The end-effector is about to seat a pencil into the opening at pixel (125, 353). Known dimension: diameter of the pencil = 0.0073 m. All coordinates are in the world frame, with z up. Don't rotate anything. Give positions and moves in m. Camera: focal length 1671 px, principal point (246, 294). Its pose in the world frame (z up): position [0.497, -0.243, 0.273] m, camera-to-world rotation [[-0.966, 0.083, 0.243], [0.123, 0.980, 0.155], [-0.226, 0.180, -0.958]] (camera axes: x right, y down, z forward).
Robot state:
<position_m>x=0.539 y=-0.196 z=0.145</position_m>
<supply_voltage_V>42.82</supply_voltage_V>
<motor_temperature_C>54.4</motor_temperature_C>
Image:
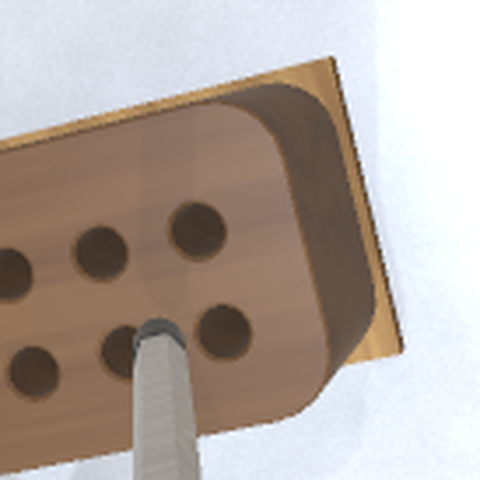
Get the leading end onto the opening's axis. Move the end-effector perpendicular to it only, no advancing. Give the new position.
x=0.545 y=-0.194 z=0.145
